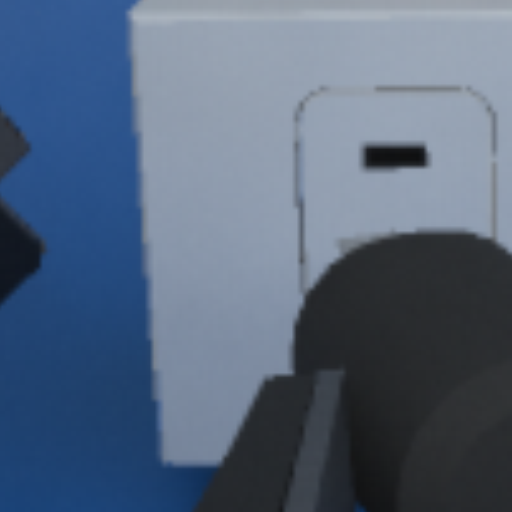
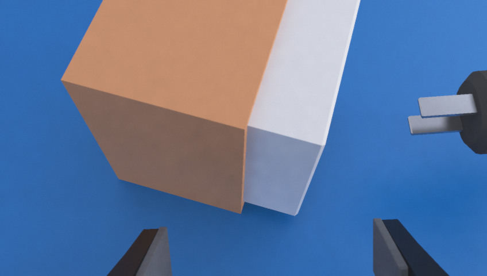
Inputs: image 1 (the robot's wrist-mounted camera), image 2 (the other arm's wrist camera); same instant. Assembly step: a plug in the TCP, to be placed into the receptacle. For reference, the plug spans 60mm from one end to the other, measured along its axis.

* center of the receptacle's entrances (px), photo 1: (396, 206)
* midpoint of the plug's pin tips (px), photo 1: (370, 297)
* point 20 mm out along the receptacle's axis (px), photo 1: (385, 264)
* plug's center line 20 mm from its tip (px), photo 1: (422, 354)
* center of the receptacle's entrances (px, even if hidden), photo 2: (333, 90)
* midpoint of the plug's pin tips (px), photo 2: (414, 117)
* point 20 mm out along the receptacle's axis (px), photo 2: (395, 106)
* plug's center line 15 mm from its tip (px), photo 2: (462, 113)
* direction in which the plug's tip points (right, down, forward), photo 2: [-1.00, 0.07, 0.03]
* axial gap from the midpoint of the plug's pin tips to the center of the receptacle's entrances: 26.5 mm
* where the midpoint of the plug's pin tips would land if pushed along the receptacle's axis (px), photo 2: (332, 96)
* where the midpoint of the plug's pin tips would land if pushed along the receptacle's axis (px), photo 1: (387, 217)
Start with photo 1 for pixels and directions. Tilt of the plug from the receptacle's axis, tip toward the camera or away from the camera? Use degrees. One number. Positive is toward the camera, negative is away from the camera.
-8.8
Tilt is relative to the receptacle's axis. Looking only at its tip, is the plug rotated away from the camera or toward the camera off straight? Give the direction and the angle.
Away from the camera, 8.8°
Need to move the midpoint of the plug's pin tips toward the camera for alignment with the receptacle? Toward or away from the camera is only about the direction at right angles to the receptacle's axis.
yes
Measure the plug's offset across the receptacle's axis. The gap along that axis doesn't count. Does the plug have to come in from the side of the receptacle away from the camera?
Yes
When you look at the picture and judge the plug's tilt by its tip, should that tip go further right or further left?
The tip should go further right.
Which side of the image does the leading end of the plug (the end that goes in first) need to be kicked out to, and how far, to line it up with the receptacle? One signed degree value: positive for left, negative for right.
-17.5°
